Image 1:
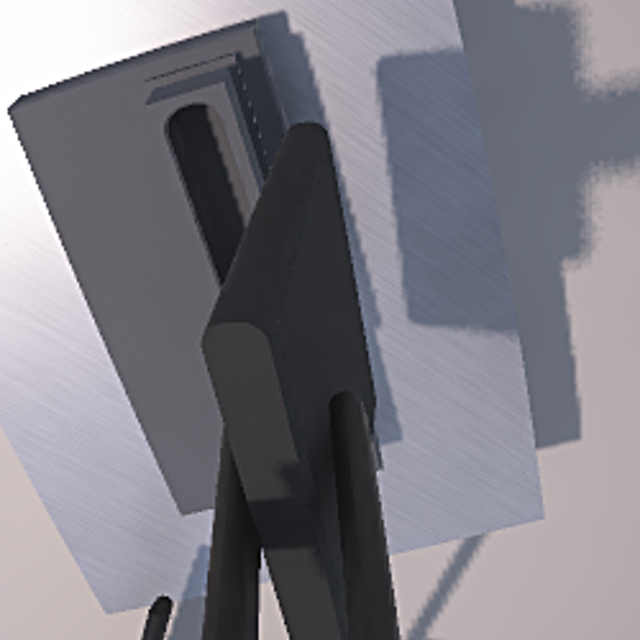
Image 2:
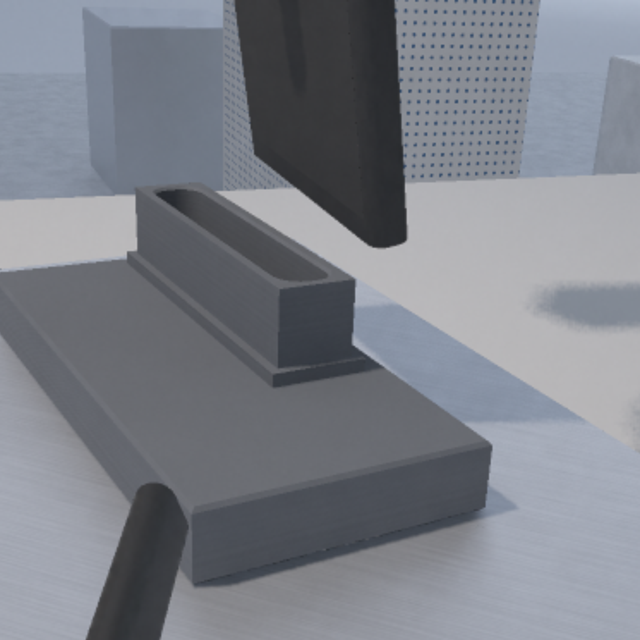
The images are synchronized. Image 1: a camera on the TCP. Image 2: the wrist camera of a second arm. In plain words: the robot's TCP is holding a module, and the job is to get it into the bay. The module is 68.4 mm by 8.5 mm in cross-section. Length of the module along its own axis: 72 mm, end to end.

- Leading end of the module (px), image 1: (334, 279)
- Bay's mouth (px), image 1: (240, 262)
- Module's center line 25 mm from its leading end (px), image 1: (321, 346)
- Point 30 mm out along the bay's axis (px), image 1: (235, 328)
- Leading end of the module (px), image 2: (323, 191)
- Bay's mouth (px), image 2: (234, 228)
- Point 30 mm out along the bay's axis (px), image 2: (235, 84)
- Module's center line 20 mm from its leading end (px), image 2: (314, 99)
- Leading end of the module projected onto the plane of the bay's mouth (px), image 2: (322, 227)
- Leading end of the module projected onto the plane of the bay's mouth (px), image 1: (332, 264)
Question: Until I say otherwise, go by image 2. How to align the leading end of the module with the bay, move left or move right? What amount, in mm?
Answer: 19.1 mm left
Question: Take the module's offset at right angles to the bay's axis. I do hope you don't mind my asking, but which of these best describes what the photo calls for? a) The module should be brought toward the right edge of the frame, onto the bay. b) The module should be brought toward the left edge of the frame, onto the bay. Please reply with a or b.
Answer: b
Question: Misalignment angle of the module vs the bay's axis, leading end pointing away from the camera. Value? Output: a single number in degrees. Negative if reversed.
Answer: 6
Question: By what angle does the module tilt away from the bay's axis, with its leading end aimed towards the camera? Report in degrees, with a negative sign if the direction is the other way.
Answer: -6
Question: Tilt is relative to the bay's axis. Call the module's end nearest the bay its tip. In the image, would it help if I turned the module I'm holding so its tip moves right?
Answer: No
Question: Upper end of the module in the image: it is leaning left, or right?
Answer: left
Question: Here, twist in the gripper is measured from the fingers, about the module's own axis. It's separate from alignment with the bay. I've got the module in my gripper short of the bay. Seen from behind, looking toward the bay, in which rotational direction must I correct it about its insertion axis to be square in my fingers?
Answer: Counter-clockwise
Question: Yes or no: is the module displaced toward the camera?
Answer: No
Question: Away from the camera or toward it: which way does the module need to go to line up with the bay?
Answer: toward
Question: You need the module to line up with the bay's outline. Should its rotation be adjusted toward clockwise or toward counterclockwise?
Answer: It should be adjusted toward counterclockwise.
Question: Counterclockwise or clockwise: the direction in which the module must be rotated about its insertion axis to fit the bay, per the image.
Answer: counterclockwise
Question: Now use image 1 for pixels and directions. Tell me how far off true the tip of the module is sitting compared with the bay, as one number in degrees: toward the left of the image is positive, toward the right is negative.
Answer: -9°
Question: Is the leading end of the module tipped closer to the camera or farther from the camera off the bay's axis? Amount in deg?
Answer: 4° closer
